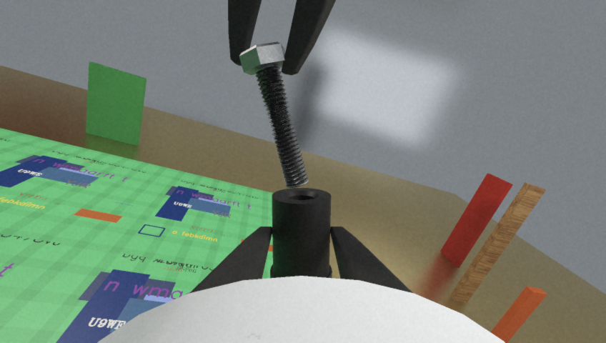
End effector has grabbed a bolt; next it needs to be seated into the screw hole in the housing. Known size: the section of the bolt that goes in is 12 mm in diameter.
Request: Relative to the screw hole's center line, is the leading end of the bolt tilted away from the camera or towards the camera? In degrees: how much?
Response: Away, 2°
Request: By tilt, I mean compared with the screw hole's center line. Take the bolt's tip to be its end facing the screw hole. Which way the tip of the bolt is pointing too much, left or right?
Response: It points too much to the right.
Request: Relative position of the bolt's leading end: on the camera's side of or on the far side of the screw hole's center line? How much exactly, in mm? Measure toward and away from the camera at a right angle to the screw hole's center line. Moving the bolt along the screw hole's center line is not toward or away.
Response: Far side, 0.6 mm
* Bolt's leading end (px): (297, 183)
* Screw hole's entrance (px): (301, 194)
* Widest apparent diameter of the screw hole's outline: 27 px
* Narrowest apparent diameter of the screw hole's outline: 7 px
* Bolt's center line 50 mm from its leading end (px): (270, 80)
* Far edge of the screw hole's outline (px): (301, 191)
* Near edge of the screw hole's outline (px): (301, 198)
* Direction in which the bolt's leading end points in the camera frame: [0.24, 0.95, 0.21]
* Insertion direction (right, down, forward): [0.00, 0.98, 0.18]
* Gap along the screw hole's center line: 5.5 mm
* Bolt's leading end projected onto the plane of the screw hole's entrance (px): (297, 194)
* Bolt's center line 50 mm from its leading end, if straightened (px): (297, 78)
